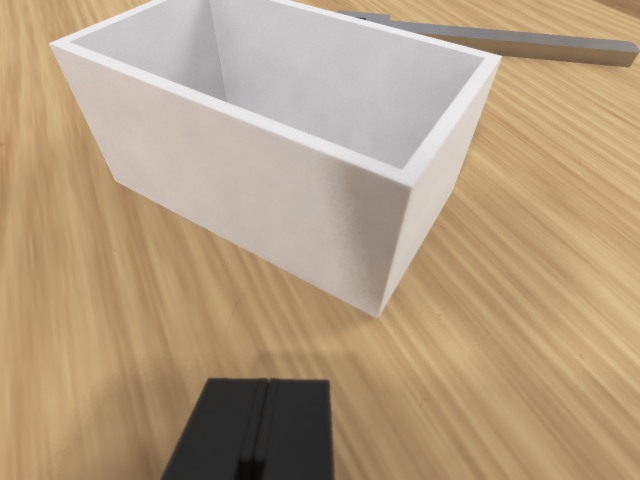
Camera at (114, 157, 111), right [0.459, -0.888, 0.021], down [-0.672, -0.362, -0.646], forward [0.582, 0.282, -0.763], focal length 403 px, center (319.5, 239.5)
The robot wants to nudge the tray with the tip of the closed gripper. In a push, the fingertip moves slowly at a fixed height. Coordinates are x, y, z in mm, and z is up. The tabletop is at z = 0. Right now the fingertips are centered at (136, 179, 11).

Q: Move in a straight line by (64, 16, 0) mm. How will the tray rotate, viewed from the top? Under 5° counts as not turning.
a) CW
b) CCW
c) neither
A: b

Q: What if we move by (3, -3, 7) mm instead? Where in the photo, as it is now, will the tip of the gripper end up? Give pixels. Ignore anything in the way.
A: (286, 401)
